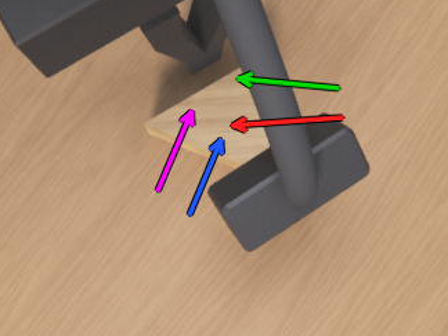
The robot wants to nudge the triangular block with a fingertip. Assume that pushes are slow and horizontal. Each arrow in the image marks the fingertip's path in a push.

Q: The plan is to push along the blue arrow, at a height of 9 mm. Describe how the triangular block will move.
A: It slides along with almost no turn.
